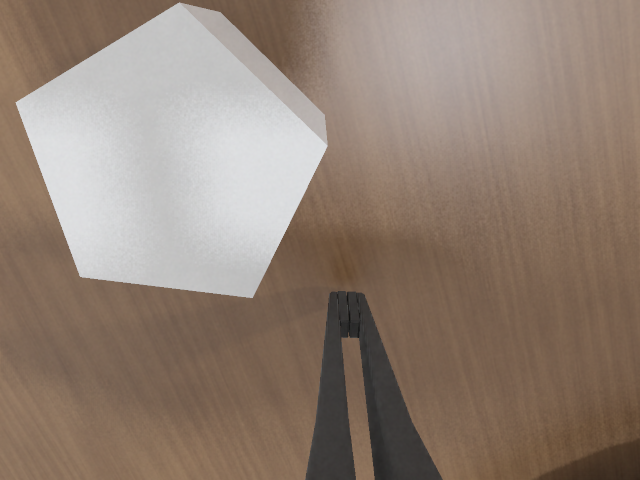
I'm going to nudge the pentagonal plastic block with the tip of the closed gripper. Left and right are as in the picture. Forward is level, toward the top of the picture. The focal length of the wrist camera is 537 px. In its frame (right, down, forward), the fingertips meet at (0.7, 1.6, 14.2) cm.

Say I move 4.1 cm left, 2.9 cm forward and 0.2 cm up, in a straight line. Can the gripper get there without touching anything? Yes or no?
No

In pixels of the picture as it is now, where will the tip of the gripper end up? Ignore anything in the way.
(180, 195)

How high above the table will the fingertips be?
0.8 cm

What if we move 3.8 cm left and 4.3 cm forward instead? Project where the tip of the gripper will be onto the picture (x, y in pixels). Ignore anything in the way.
(186, 136)

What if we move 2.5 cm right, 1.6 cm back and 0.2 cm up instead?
(436, 354)
